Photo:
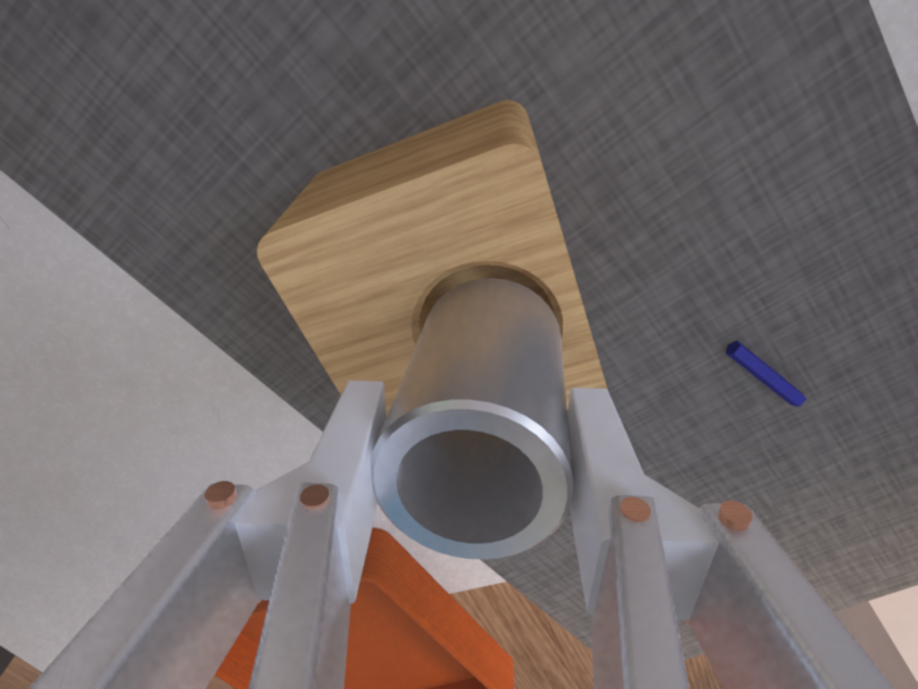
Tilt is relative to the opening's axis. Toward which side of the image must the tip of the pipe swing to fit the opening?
Left
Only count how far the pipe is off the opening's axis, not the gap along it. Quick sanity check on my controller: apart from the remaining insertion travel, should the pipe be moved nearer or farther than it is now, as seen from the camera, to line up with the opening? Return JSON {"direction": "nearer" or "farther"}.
{"direction": "nearer"}
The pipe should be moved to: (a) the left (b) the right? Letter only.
a
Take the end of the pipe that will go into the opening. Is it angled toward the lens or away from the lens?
Away from the lens
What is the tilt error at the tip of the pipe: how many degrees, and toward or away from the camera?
6° away from the camera
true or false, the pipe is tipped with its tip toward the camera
false
